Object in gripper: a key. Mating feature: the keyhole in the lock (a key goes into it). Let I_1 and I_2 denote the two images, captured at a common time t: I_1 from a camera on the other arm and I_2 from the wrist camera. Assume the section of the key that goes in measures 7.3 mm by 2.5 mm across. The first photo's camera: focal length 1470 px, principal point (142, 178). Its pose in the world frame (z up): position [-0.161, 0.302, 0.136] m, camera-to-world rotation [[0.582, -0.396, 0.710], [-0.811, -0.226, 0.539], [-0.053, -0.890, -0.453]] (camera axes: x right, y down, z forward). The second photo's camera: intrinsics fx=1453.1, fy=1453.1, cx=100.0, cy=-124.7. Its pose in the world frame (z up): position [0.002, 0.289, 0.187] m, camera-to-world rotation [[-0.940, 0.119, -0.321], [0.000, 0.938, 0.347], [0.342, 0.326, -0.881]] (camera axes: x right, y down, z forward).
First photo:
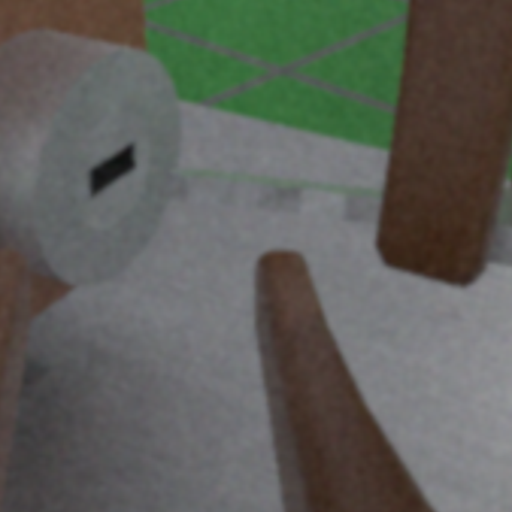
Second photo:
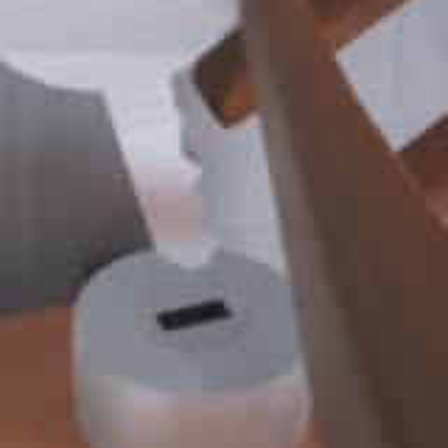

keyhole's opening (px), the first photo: (112, 169)
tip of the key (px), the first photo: (170, 182)
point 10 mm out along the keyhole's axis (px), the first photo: (190, 191)
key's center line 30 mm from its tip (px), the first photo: (464, 217)
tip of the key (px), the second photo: (196, 258)
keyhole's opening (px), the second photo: (193, 315)
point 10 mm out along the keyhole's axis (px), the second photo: (195, 236)
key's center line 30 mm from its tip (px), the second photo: (121, 25)
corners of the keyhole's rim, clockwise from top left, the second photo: (153, 314), (221, 298), (234, 316), (164, 332)
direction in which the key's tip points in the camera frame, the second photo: [0.27, 0.87, 0.42]
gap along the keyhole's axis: 7.5 mm
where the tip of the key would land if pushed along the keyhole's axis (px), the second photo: (194, 317)
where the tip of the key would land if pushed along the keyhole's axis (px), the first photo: (112, 166)
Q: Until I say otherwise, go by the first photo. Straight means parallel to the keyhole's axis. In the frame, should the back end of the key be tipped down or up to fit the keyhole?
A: down
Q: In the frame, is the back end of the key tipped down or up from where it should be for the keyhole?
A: up
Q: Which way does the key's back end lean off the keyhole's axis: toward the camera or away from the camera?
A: away
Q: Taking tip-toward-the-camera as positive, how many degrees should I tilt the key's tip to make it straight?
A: -14 degrees
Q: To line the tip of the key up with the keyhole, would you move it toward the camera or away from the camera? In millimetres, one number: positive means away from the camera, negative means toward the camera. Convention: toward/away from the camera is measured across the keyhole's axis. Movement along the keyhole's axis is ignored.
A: 0.2
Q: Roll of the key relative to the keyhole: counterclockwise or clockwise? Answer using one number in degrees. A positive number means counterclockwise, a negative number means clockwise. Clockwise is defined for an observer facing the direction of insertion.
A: -20
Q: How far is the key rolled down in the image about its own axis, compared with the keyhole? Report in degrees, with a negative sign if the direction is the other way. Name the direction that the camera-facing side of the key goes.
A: -20
